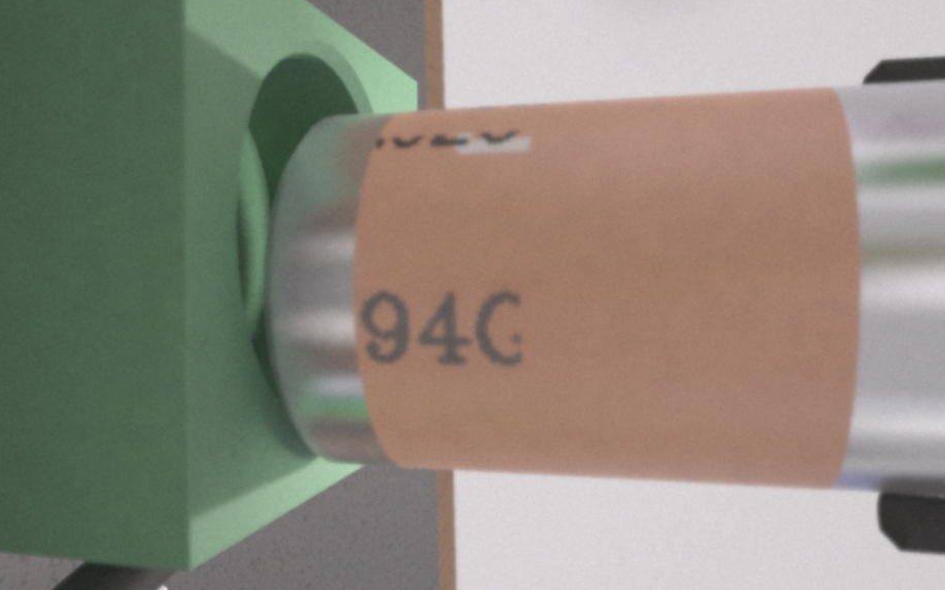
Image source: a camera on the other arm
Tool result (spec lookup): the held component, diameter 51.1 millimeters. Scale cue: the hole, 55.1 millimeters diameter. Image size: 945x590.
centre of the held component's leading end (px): (337,290)
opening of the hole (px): (332,237)
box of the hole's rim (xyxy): [244, 53, 390, 417]
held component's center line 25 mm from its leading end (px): (500,289)
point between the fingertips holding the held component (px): (872,291)
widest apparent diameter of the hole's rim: 364 px
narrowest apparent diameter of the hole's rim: 146 px
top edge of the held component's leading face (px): (334,132)
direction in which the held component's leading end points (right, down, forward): [-0.97, 0.00, 0.26]
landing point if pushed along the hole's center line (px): (324,290)
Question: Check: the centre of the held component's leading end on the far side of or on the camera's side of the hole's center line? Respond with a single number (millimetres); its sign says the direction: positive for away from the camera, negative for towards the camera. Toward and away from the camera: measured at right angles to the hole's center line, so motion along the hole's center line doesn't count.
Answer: -3.0
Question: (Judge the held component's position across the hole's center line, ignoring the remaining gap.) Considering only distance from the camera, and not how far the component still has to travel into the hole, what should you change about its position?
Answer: Move it farther from the camera
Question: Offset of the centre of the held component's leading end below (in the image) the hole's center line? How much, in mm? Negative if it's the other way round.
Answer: 8.0
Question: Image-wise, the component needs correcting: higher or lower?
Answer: Higher
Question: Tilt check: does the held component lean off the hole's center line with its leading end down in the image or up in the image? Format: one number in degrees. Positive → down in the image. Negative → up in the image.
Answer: 0
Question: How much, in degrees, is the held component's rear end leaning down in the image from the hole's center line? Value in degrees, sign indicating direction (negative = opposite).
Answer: 0
